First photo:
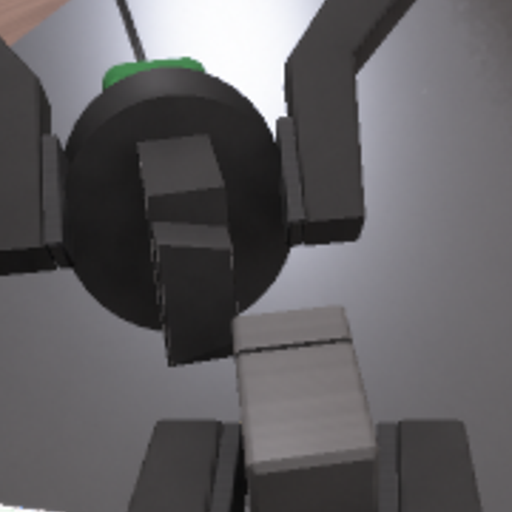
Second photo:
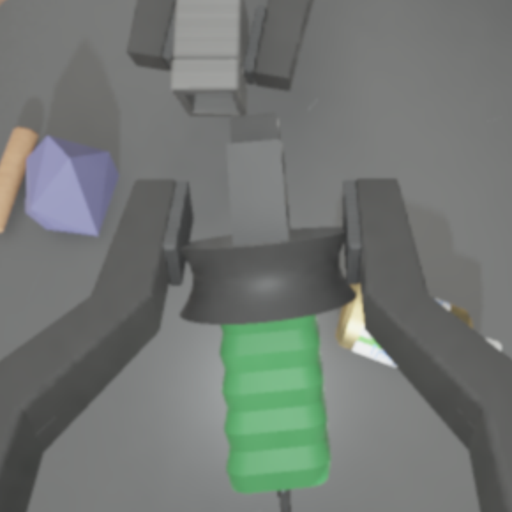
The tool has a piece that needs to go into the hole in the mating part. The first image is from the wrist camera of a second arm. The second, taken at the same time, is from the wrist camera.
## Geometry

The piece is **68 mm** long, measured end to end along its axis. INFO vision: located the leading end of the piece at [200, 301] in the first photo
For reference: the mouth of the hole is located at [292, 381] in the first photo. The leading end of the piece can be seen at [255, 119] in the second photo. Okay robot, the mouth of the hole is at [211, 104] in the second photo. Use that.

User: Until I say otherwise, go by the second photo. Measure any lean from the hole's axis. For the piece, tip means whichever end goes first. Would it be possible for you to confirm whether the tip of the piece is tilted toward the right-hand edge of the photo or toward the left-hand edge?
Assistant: It is tilted toward the left-hand edge.
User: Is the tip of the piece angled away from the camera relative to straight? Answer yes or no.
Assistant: no
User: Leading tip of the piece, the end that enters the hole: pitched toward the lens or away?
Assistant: Toward the lens
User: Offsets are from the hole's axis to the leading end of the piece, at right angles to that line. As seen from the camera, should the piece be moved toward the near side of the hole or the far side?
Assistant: far
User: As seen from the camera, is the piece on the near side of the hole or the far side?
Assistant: near
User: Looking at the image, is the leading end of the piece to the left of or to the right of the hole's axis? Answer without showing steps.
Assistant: right
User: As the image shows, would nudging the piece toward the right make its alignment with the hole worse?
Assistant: Yes
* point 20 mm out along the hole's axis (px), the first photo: [277, 292]
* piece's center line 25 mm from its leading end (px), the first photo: [182, 220]
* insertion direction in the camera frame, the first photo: [0.17, 0.56, -0.81]
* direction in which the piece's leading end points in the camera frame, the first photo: [0.26, 0.44, -0.86]
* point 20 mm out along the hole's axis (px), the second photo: [207, 189]
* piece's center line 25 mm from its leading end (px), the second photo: [264, 236]
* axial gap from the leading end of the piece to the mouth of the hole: 6.2 mm
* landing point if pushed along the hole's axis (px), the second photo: [256, 91]
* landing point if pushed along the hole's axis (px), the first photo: [202, 330]
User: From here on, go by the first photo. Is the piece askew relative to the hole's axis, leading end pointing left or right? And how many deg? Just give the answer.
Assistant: 5° right
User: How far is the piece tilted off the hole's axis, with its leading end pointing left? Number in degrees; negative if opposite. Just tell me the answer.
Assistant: -5
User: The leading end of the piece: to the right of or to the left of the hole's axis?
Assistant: left
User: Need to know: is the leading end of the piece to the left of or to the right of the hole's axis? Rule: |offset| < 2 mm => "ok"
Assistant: left
